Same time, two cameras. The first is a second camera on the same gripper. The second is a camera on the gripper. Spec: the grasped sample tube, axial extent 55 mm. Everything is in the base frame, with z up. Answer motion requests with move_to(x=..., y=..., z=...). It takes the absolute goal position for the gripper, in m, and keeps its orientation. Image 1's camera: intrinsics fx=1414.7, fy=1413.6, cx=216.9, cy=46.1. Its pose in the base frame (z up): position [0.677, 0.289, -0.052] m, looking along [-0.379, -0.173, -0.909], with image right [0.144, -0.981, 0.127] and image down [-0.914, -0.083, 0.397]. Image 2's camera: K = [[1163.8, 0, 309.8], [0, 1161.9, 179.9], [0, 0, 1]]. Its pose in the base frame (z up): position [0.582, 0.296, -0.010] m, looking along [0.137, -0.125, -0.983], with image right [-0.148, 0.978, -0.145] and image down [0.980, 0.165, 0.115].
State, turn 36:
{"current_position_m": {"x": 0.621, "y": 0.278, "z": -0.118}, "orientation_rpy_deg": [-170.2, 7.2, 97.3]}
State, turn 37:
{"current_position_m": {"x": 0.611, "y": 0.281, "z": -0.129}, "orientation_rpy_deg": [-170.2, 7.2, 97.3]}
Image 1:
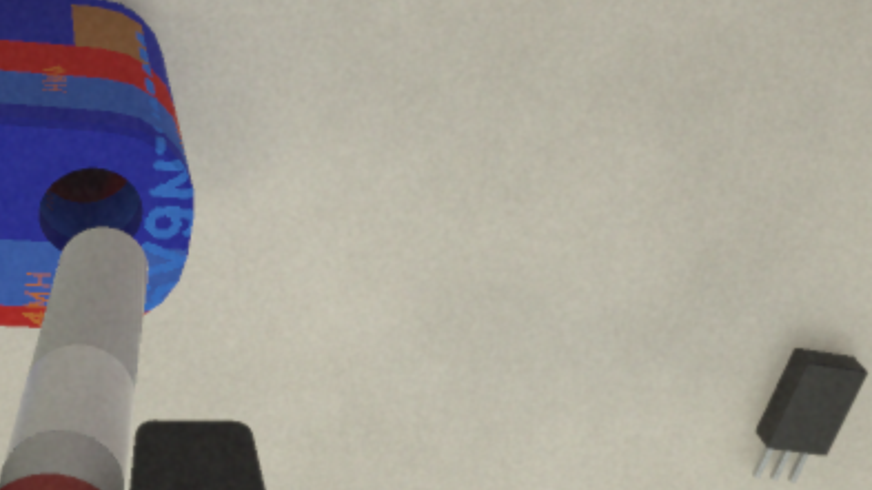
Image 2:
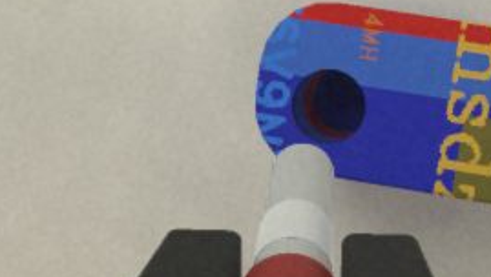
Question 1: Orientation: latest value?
[-170.2, 7.2, 97.3]

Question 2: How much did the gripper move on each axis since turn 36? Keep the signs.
{"x": -0.010, "y": 0.003, "z": -0.011}

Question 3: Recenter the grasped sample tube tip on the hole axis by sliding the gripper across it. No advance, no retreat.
move_to(x=0.603, y=0.280, z=-0.129)
